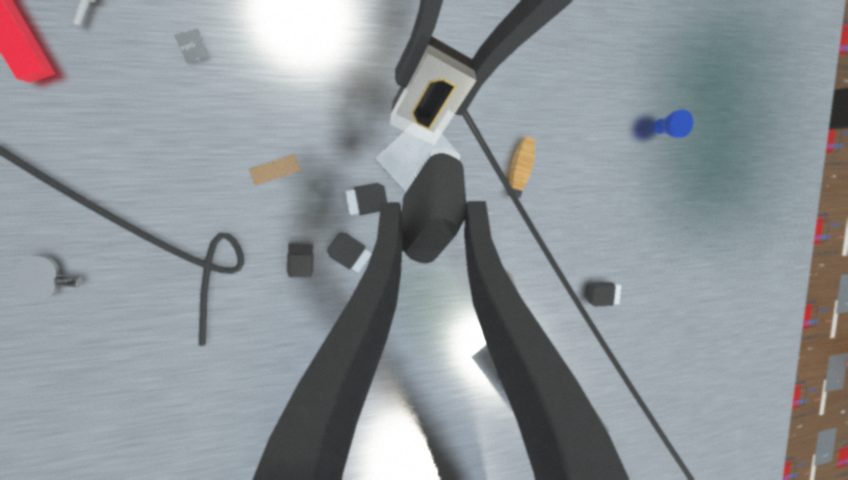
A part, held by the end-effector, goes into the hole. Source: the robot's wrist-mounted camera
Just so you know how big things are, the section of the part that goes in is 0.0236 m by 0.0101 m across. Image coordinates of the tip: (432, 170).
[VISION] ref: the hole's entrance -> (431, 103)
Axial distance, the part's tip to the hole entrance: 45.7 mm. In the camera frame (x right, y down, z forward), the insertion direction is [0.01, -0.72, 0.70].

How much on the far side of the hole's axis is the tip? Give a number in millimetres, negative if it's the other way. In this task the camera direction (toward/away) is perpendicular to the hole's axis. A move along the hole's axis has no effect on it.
4.1
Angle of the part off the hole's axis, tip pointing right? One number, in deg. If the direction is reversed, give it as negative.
1
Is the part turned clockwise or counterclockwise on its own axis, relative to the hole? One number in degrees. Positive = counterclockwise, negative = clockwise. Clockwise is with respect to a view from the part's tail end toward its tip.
0
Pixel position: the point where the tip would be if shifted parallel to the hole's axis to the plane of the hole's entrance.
(431, 111)
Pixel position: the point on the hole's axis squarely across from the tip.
(432, 161)
